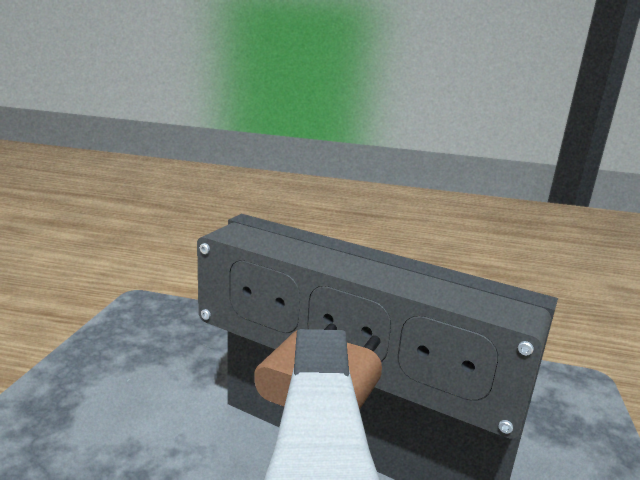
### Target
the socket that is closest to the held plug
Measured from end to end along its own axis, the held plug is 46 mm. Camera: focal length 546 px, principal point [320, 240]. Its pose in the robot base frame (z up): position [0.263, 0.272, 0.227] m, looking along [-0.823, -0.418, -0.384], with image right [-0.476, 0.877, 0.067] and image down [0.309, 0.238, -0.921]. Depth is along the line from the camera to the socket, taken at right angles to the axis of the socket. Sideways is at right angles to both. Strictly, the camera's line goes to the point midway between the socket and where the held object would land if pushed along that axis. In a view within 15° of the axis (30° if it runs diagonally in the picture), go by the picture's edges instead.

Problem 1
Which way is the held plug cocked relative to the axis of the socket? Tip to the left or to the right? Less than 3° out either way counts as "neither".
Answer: neither

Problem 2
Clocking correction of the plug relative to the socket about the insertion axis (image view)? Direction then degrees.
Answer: CW 2 deg

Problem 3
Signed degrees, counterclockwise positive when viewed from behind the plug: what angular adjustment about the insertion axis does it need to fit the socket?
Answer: -2

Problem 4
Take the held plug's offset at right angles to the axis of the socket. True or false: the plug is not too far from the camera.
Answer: True

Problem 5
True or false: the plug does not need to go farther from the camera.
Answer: False

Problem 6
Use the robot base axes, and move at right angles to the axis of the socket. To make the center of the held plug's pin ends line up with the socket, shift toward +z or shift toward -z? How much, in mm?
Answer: -z, 8 mm

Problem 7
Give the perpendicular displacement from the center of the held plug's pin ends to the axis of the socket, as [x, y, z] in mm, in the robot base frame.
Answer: [0.0, -10.1, -7.8]

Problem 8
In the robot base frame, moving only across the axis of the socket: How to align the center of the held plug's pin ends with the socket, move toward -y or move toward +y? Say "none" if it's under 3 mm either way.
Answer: -y

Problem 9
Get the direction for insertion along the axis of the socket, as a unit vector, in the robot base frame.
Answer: [-1.00, 0.00, 0.00]

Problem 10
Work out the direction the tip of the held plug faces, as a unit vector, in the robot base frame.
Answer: [-1.00, -0.03, 0.00]

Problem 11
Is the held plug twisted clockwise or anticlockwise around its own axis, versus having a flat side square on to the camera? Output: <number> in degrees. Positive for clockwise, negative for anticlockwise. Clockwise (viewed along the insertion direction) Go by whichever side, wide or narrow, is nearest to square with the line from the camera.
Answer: -31
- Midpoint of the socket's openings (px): [347, 325]
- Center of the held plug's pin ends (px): [354, 333]
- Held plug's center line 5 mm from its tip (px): [349, 339]
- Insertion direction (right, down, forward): [0.48, -0.31, 0.82]
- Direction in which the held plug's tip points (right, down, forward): [0.45, -0.32, 0.84]
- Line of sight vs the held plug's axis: 37°
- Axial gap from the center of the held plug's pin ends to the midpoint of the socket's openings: 16 mm
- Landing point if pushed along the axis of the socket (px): [369, 316]
